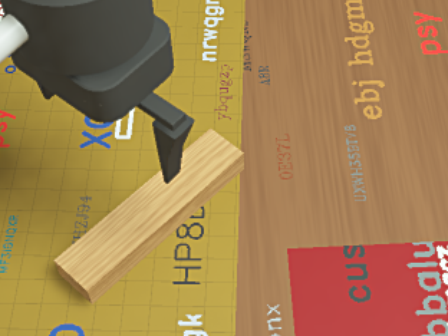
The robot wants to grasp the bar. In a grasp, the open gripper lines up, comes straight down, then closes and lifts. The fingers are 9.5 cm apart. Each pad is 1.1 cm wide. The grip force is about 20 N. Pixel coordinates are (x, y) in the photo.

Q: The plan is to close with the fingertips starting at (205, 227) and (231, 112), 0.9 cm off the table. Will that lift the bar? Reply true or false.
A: false
